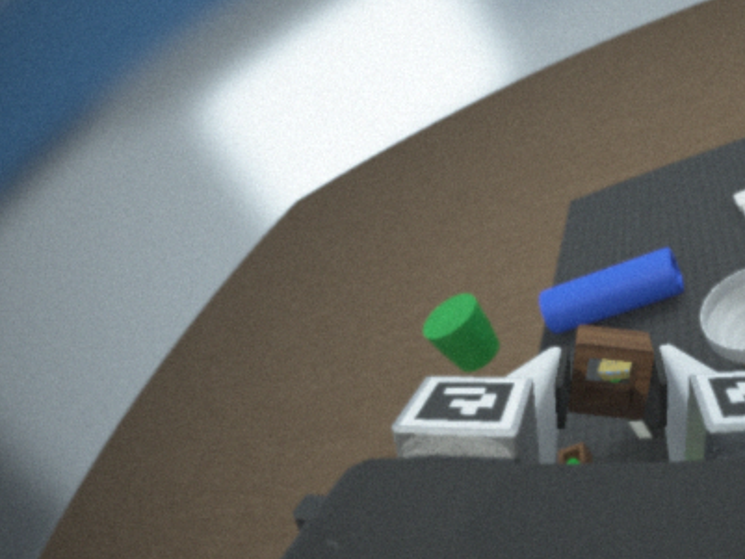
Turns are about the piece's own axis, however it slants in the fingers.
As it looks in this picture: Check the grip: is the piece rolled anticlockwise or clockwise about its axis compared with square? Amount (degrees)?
clockwise, 8.7°

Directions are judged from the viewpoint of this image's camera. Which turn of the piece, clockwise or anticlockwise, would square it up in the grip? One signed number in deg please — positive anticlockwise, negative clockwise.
8.7

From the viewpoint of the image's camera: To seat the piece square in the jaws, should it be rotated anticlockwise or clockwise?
anticlockwise

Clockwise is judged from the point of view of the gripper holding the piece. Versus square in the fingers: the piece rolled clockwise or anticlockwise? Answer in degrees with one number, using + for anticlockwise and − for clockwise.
-8.7
